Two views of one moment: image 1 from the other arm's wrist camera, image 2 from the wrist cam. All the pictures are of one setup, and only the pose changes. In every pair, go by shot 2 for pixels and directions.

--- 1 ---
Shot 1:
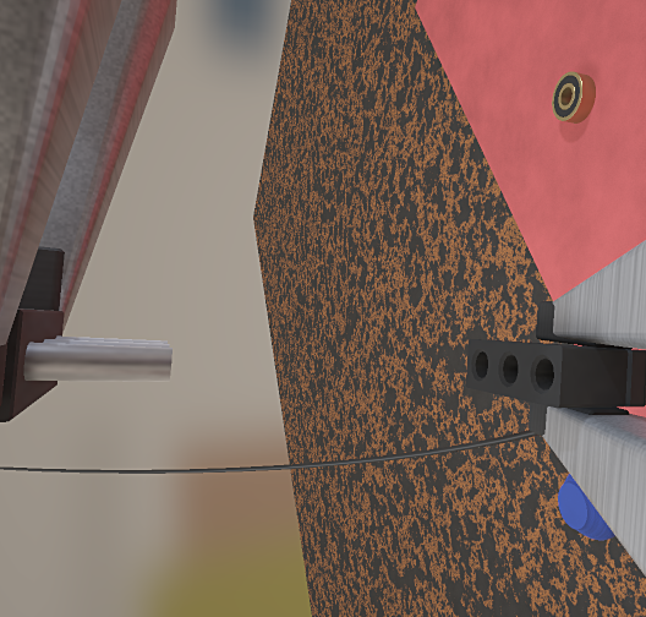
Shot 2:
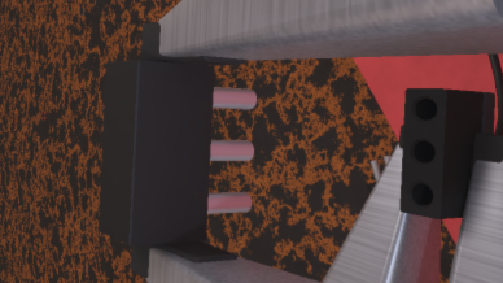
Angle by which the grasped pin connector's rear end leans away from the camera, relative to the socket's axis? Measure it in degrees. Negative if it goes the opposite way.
0
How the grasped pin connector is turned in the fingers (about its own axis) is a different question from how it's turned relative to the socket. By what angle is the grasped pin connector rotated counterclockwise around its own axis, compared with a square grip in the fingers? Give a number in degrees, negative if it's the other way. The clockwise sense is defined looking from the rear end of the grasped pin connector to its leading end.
0
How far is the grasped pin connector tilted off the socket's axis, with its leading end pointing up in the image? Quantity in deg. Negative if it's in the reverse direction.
0
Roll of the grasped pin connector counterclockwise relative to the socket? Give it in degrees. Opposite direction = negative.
0
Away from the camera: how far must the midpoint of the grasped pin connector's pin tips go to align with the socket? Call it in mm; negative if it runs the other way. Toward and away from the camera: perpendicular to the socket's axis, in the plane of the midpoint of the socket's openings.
0.0
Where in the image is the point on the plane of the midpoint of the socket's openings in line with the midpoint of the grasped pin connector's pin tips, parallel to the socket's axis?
(422, 152)

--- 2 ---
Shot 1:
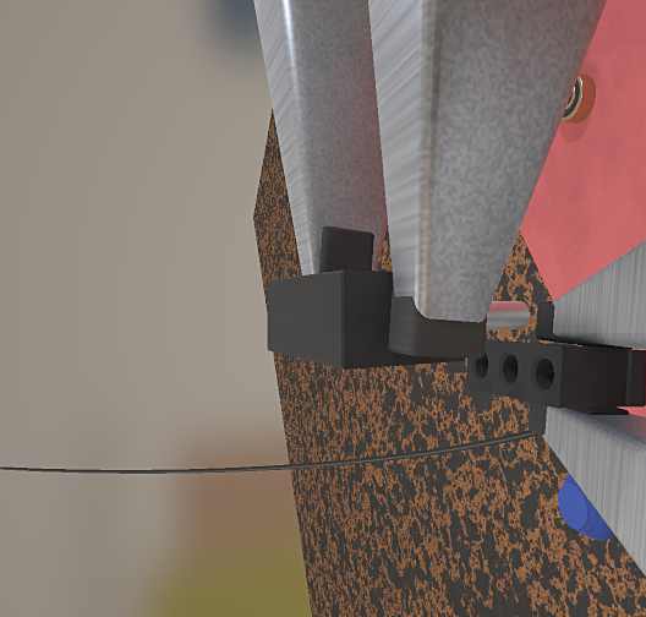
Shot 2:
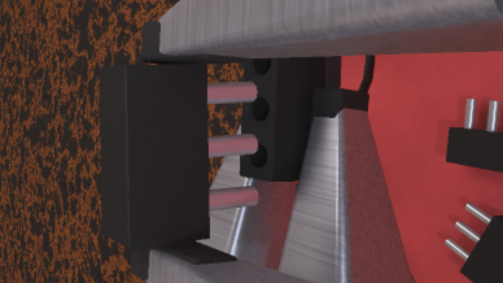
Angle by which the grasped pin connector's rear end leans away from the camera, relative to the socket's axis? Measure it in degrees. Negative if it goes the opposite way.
5
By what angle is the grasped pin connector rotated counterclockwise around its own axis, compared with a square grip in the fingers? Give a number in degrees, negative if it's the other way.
0
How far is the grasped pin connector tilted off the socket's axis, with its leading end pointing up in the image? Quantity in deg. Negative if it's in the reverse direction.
4
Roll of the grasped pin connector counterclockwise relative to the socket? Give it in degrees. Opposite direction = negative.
-1
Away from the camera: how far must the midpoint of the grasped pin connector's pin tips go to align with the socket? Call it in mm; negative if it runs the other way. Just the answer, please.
10.7
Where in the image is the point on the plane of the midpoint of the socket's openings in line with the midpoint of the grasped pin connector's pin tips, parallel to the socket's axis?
(290, 144)

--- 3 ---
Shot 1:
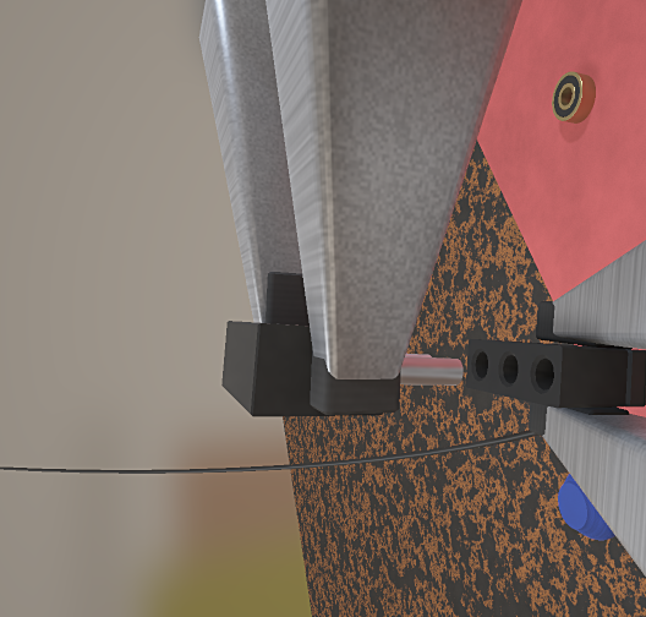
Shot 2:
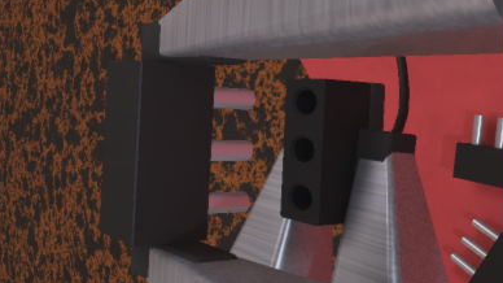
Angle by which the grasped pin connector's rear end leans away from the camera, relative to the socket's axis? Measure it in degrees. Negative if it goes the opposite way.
0
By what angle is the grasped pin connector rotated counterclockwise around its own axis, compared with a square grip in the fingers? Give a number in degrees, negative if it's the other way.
0
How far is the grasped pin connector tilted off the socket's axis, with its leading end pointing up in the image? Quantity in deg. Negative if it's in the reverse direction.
0
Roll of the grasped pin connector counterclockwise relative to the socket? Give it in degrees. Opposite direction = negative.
0
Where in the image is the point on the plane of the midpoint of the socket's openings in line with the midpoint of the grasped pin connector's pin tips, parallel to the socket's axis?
(302, 150)

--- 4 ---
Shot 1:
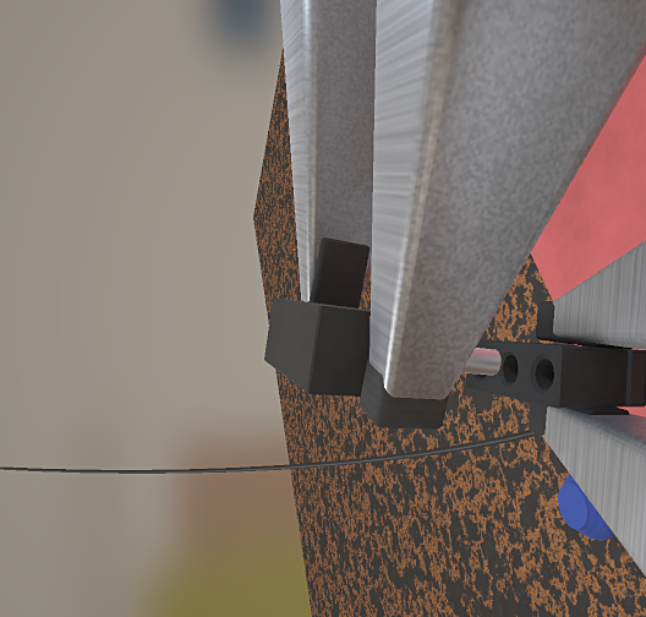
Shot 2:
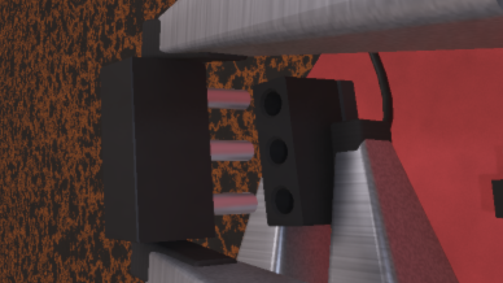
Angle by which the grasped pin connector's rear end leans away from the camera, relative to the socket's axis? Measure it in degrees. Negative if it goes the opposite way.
-3
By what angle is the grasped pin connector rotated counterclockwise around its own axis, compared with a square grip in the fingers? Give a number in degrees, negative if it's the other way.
9
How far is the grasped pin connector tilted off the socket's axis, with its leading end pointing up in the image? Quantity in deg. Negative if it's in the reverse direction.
0
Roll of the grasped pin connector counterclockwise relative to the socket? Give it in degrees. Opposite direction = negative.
-3
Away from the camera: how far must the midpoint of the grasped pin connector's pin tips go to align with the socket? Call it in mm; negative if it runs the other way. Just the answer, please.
2.7
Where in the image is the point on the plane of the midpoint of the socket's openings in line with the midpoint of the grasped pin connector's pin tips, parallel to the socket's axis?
(284, 150)

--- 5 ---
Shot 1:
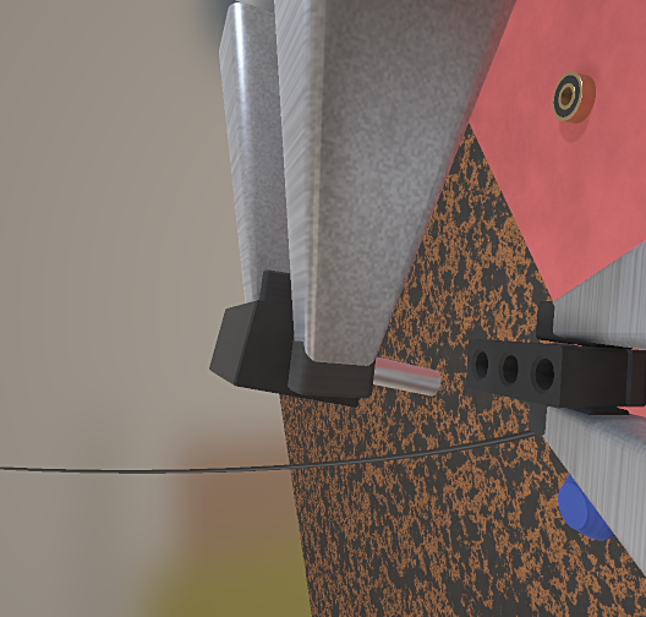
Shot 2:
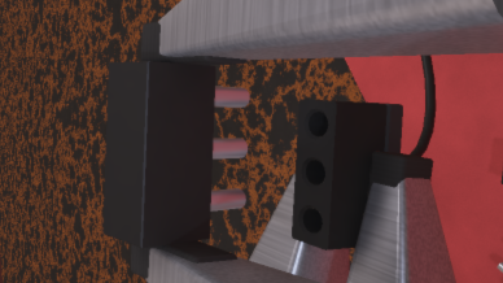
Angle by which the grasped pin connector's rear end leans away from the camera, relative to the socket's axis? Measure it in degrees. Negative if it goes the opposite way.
-10
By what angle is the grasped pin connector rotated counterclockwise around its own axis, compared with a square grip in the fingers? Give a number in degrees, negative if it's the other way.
0
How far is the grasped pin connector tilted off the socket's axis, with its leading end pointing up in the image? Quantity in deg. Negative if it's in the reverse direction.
1
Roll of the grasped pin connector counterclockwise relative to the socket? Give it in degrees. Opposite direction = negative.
1
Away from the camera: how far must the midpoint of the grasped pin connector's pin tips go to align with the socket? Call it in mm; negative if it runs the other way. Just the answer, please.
-2.1
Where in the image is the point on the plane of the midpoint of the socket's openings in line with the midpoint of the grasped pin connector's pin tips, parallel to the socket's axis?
(305, 148)

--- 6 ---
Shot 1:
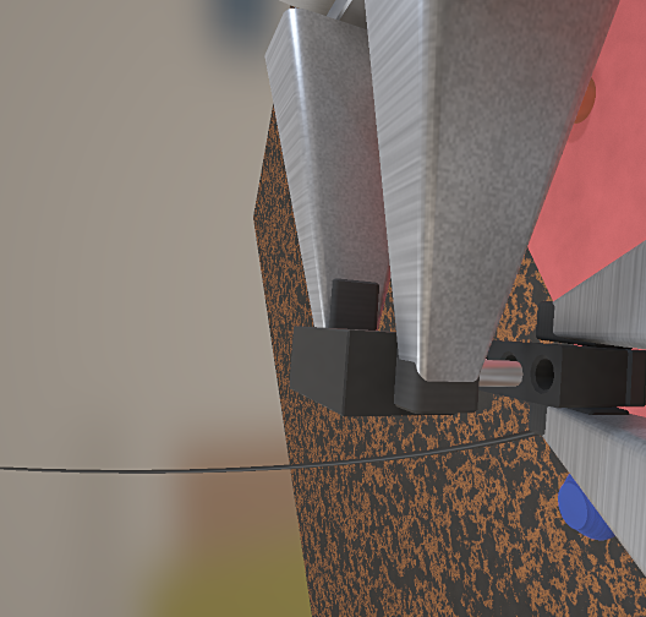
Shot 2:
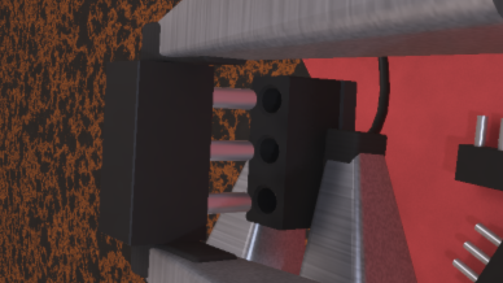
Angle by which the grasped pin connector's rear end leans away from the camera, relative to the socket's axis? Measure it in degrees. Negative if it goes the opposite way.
0
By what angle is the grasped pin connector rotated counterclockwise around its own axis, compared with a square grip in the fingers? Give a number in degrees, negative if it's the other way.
0
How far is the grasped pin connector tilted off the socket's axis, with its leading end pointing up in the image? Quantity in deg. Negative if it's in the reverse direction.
0
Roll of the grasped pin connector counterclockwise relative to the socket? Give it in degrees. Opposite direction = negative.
0
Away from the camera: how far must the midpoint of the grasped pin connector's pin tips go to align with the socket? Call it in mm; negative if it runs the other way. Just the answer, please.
0.0
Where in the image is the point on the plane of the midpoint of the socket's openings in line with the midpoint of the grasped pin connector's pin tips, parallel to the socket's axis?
(266, 150)
